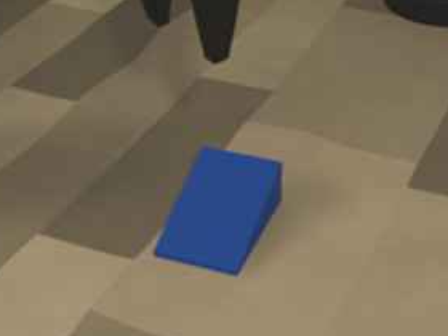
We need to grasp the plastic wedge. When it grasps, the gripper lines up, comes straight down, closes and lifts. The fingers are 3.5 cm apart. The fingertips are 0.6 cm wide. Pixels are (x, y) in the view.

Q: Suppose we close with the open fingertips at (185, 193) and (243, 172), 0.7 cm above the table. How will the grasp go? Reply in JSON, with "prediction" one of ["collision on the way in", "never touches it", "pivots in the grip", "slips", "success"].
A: {"prediction": "collision on the way in"}
